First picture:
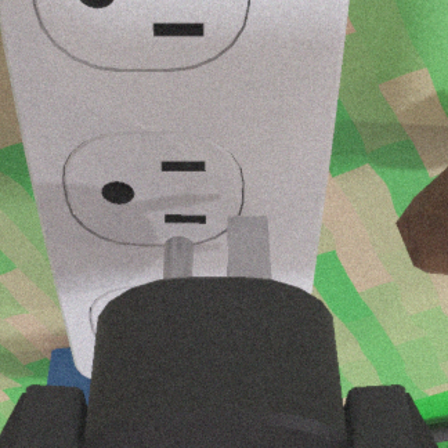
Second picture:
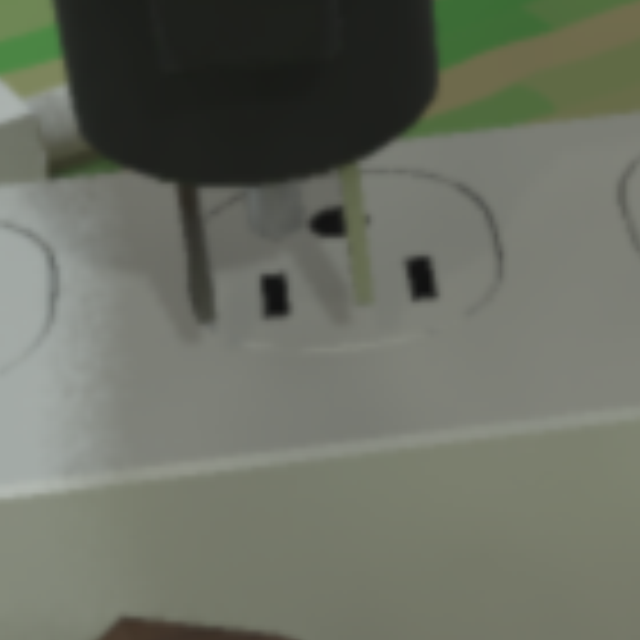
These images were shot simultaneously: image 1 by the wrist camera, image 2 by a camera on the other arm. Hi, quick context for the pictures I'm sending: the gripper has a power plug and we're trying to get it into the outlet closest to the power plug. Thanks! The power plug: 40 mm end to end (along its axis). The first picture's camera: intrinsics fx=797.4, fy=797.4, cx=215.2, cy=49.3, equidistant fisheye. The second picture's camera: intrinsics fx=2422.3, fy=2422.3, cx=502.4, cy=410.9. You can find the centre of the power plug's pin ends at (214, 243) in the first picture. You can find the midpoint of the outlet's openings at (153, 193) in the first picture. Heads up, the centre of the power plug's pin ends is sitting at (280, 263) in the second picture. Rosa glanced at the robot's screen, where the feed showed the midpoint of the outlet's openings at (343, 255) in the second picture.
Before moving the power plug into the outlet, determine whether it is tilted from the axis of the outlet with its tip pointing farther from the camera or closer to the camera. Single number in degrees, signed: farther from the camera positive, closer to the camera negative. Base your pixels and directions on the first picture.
0
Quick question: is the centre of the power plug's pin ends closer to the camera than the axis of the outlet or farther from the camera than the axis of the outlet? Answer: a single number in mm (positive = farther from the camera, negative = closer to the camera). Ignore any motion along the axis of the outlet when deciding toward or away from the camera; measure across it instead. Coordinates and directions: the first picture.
+4.9
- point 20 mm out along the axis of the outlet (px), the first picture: (146, 290)
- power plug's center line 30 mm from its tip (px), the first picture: (215, 404)
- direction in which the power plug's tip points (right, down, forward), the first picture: [0.00, -0.59, 0.81]
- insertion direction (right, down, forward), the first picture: [0.00, -0.59, 0.81]
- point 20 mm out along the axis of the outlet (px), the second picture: (320, 51)
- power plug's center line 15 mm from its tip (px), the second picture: (259, 104)
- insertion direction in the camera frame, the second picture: [0.06, 0.81, 0.58]
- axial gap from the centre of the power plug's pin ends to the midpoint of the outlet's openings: 6.1 mm
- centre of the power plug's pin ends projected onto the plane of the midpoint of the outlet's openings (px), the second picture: (289, 325)
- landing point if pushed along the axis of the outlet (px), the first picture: (214, 215)
